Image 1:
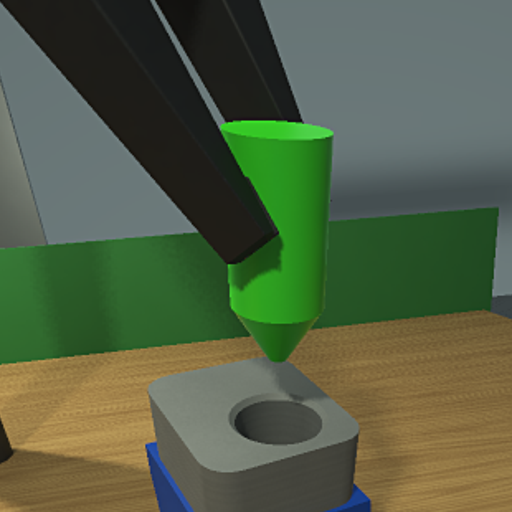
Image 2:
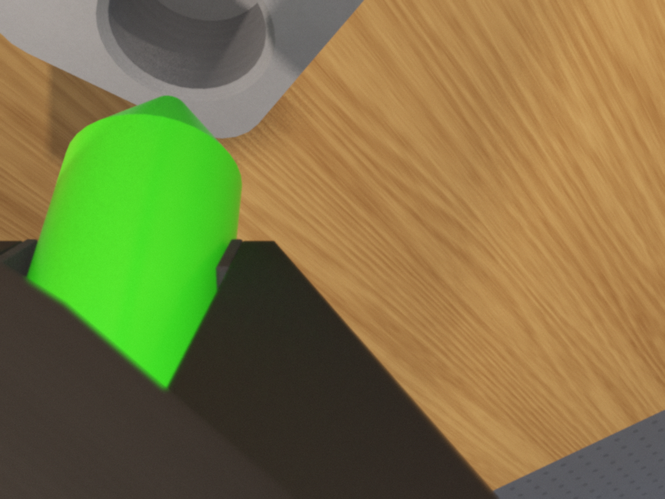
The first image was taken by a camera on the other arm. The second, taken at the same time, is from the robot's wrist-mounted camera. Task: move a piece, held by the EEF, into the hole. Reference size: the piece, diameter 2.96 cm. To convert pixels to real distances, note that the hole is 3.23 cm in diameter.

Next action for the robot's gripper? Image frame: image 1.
It's lined up and straight, so guide it straight in.
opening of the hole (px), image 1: (278, 417)
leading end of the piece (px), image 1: (277, 358)
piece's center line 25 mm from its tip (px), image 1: (277, 281)
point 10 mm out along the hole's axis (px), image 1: (278, 392)
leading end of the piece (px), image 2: (169, 108)
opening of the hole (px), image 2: (187, 34)
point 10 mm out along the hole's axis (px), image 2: (180, 65)
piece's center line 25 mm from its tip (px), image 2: (148, 211)
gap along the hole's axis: 22.8 mm
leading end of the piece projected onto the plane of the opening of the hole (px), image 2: (185, 33)
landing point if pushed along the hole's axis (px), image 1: (277, 417)
